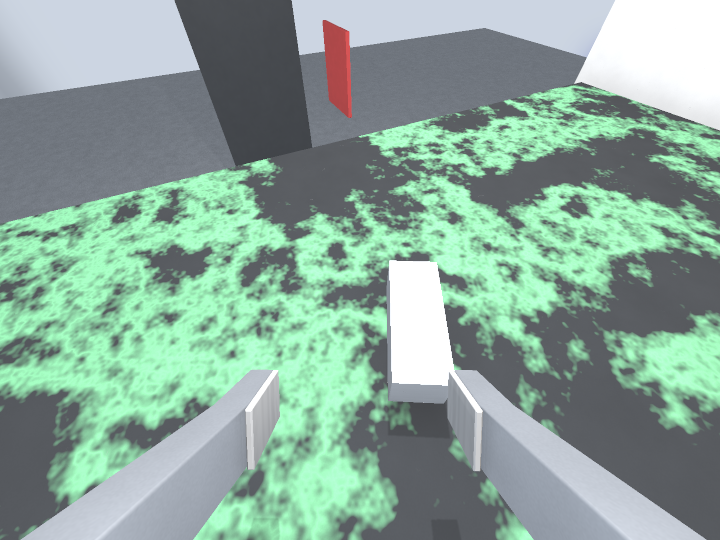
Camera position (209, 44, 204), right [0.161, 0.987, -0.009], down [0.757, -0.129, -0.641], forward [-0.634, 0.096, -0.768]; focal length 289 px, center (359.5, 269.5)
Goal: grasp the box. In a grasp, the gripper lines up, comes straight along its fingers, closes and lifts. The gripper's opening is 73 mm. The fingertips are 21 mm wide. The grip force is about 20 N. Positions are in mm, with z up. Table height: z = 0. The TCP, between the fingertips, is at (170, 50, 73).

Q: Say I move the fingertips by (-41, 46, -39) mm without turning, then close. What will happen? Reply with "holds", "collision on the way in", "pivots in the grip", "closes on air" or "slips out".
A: holds

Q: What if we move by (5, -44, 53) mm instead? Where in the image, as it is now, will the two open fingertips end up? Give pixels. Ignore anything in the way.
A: (69, 379) and (341, 380)

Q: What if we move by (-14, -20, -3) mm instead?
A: (238, 370) and (394, 371)

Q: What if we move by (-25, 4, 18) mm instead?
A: (280, 321) and (445, 321)

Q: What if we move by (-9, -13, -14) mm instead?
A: (259, 387) and (408, 388)
